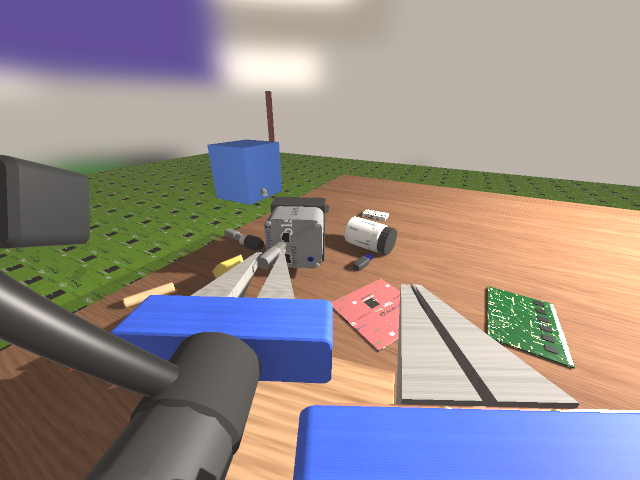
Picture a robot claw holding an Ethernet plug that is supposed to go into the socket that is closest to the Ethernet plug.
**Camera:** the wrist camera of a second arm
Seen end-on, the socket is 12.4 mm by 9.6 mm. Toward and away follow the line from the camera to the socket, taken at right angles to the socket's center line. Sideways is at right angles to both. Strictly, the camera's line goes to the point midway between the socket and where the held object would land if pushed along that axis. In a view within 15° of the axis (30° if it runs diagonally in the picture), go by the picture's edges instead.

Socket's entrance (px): [286, 237]
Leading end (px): [283, 246]
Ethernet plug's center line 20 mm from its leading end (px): [273, 254]
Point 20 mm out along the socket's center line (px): [283, 245]
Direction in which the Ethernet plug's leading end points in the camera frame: [0.36, -0.38, 0.85]
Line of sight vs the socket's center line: 29°
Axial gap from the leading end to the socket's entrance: 22.6 mm
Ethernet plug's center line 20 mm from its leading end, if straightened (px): [279, 256]
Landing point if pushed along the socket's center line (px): [286, 237]
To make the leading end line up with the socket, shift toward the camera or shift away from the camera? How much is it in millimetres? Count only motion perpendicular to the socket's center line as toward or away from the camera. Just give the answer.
0.2 mm away
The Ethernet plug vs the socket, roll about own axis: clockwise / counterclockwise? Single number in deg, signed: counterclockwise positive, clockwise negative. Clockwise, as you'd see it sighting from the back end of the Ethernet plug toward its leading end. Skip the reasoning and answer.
1
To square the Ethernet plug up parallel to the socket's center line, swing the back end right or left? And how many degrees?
18° right
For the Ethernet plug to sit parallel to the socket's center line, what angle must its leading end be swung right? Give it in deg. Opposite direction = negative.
-18
